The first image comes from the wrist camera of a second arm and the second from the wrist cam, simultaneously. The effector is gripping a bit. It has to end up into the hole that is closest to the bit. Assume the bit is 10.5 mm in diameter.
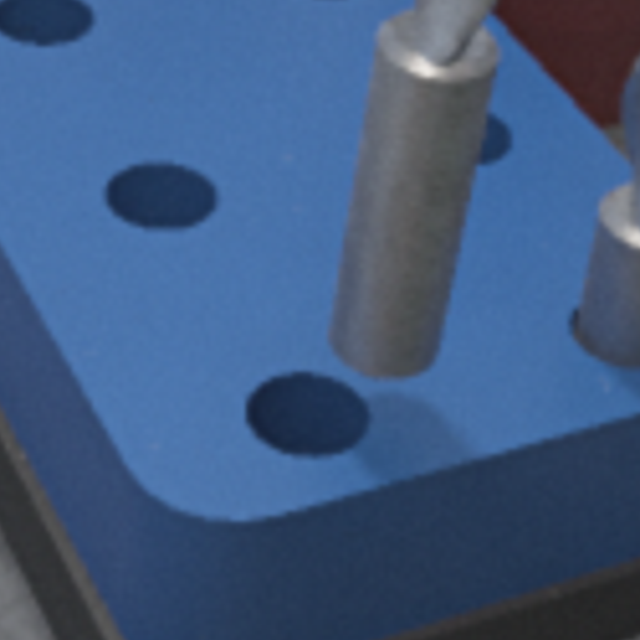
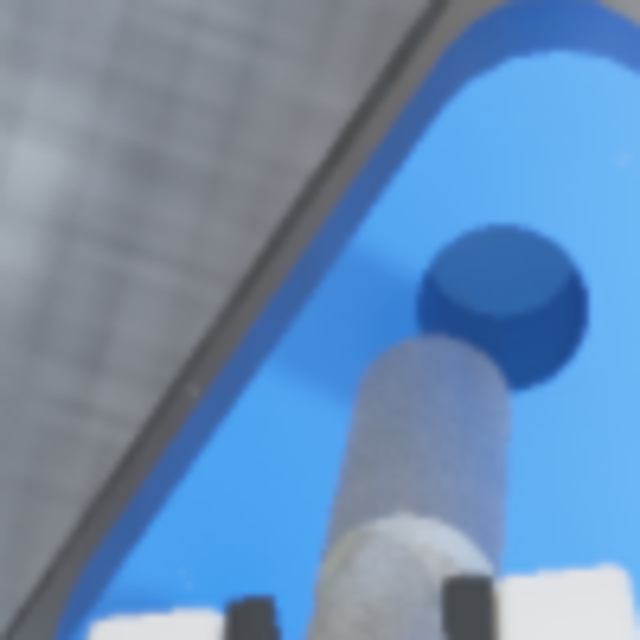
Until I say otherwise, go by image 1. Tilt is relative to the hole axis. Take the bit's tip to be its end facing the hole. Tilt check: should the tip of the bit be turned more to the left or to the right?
right
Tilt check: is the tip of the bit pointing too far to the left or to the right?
left
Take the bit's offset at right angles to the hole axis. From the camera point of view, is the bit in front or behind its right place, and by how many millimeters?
Behind, 2.4 mm
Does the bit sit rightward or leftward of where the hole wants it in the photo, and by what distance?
Rightward, 6.2 mm
